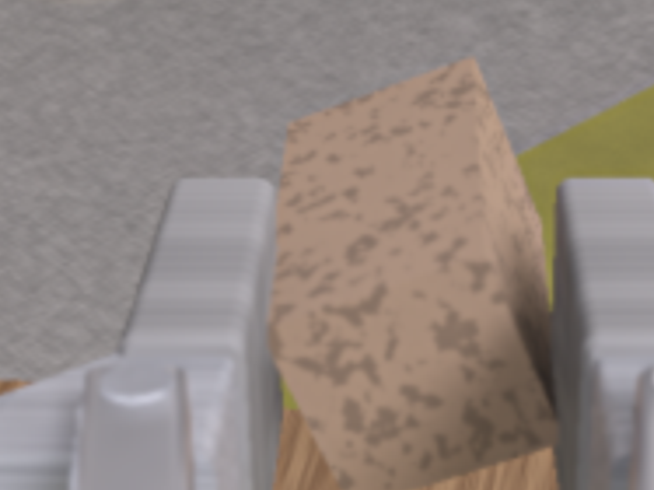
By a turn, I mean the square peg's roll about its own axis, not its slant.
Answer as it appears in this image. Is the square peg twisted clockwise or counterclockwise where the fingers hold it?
Counterclockwise
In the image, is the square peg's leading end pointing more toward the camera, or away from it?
Away
